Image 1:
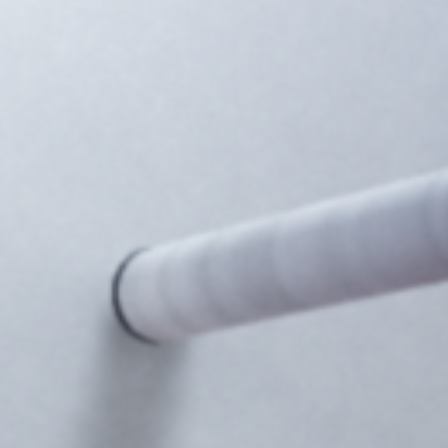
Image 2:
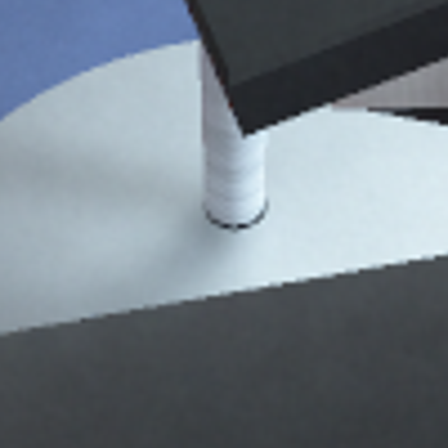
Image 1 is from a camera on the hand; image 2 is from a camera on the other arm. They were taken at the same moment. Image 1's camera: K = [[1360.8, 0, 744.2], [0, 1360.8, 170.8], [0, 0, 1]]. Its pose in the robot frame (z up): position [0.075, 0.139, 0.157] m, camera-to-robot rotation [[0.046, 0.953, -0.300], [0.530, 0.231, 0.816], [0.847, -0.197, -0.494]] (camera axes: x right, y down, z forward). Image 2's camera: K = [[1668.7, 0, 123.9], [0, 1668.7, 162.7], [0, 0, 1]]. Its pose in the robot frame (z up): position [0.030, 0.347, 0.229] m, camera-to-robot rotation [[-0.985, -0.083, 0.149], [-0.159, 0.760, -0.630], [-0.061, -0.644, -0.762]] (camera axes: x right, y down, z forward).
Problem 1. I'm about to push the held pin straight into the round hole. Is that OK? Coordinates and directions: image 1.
Yes. It's lined up and straight, so slide it straight in.
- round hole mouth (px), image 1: (155, 295)
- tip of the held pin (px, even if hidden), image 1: (156, 296)
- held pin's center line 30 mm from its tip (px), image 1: (415, 233)
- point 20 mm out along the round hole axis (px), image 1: (318, 256)
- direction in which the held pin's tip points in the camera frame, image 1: [-0.85, 0.20, 0.49]
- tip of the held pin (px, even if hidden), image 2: (234, 204)
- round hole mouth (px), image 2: (235, 205)
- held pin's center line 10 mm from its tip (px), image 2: (234, 156)
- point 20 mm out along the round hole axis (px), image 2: (233, 104)
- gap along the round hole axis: 0.2 mm
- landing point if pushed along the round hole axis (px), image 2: (234, 205)
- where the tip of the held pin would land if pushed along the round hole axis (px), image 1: (155, 296)
